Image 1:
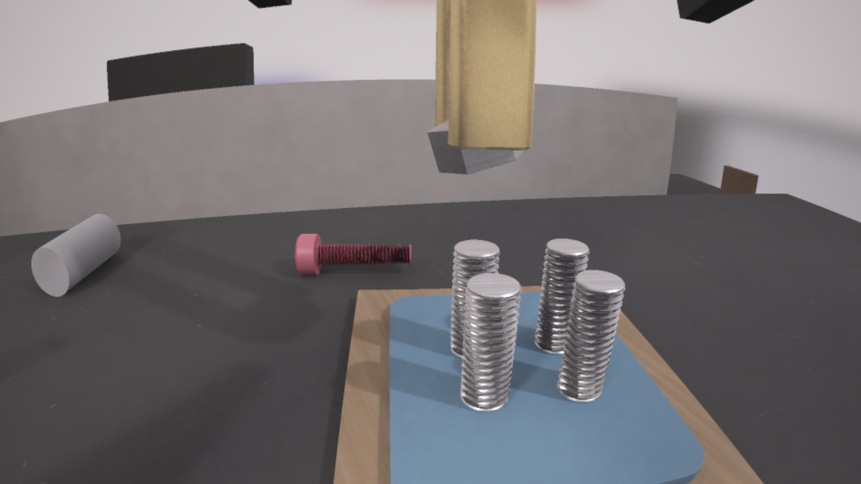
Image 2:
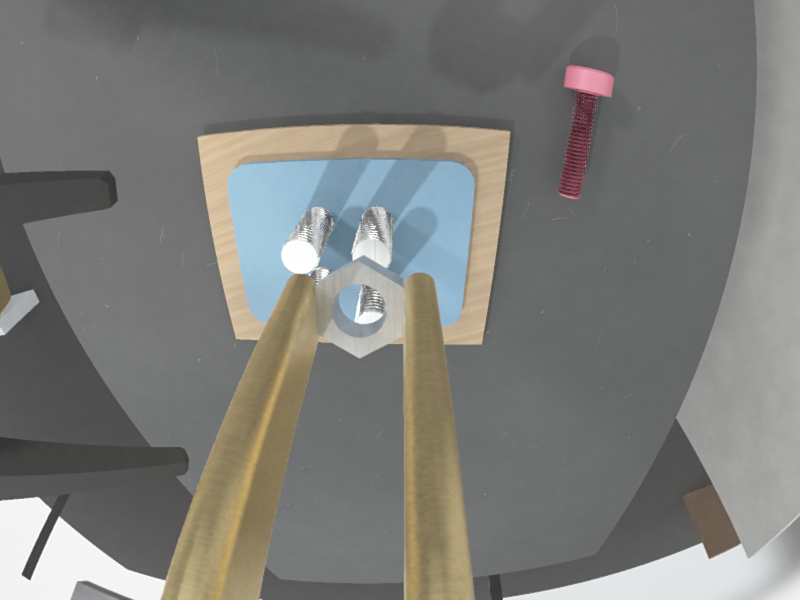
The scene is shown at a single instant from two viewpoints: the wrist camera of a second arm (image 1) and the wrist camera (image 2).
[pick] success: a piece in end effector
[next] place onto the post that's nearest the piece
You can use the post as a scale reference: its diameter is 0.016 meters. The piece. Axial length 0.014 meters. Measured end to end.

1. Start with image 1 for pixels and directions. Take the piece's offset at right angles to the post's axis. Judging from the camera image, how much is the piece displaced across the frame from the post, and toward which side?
1 mm toward the right
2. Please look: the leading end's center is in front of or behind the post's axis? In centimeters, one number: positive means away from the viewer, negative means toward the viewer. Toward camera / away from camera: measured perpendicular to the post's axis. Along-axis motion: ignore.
0.0
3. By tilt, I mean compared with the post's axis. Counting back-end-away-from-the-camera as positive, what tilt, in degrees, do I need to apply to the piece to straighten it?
4 degrees
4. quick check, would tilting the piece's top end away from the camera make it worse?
no
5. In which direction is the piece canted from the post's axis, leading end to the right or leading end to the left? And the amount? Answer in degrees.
17° right
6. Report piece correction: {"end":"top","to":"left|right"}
{"end":"top","to":"right"}
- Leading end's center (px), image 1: [483, 159]
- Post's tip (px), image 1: [476, 247]
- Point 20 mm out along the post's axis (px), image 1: [479, 189]
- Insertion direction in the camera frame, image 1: [-0.01, 0.94, 0.35]
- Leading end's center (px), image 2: [363, 299]
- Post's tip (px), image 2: [371, 257]
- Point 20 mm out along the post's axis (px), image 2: [367, 282]
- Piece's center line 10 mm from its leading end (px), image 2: [360, 308]
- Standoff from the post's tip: 3.0 cm
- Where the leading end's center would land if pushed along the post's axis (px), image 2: [369, 259]
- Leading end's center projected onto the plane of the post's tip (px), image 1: [479, 247]
